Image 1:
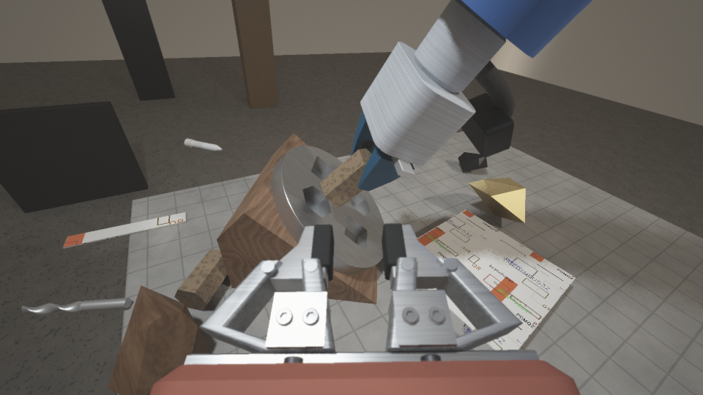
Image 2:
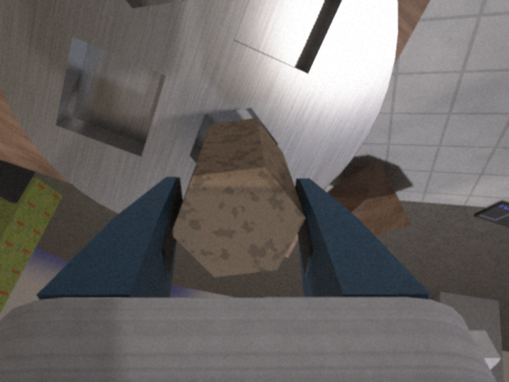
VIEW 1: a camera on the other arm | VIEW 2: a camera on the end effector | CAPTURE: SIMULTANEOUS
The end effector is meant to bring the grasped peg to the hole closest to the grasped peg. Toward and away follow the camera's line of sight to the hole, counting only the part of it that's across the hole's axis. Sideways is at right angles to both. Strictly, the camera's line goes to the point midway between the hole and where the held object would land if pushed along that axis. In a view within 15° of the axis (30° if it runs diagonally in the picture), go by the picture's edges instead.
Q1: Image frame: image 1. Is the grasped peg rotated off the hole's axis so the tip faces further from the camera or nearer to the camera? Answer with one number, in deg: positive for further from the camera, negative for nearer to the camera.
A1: 0
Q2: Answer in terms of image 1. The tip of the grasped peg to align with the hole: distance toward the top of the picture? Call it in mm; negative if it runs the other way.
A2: 3.7
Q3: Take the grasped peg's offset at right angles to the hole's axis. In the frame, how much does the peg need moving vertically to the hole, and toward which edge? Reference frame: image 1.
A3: 3.7 mm, toward the top edge
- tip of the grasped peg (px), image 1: (333,193)
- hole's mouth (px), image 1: (317,201)
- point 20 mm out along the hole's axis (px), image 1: (330,190)
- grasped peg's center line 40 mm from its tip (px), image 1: (363,169)
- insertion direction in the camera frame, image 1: [-0.71, 0.53, 0.47]
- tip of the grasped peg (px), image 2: (239,158)
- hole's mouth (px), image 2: (233,149)
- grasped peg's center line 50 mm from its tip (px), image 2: (237,224)
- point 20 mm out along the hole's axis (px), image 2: (232,165)
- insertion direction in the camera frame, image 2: [-0.03, -0.42, 0.91]
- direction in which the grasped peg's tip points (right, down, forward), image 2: [-0.02, -0.42, 0.91]
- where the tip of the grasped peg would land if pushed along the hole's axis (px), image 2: (239,143)
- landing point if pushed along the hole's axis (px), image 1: (319,203)
